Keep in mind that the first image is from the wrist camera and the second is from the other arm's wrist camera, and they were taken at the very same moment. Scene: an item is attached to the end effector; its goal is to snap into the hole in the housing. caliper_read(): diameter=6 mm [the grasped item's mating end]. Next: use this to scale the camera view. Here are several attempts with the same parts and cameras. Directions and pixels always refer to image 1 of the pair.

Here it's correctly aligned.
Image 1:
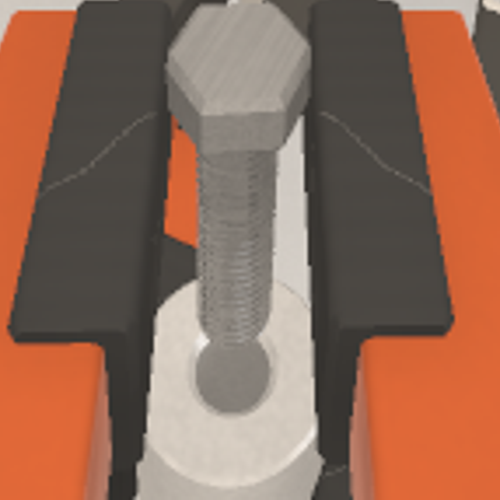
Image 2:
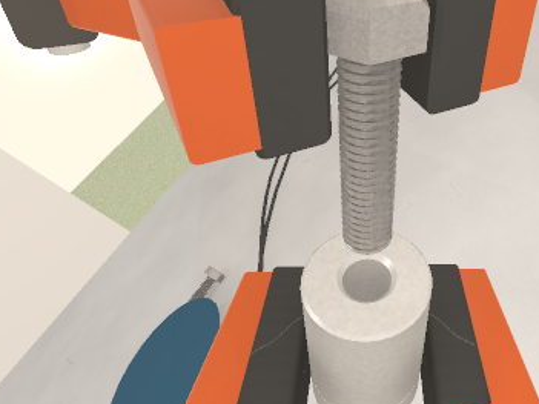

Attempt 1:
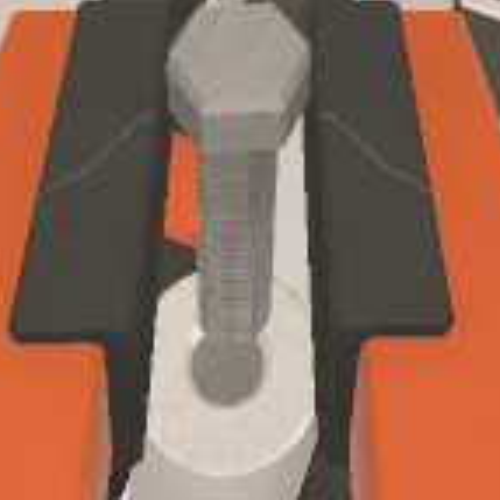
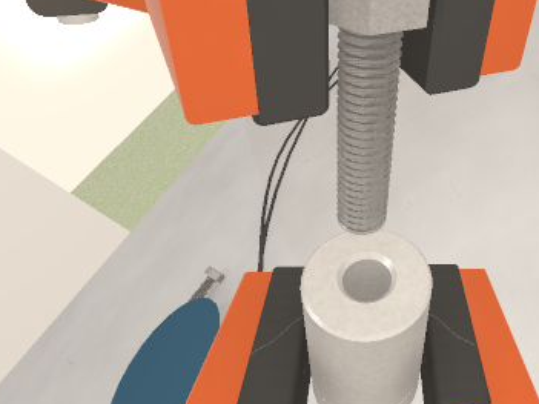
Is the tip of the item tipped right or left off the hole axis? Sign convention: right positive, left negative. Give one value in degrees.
2
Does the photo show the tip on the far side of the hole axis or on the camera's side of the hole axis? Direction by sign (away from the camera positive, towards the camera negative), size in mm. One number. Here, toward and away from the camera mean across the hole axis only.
-1.5
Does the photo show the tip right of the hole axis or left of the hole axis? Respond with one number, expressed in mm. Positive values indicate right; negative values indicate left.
0.2
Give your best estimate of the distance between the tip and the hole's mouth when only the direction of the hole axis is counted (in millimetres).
9.2 mm
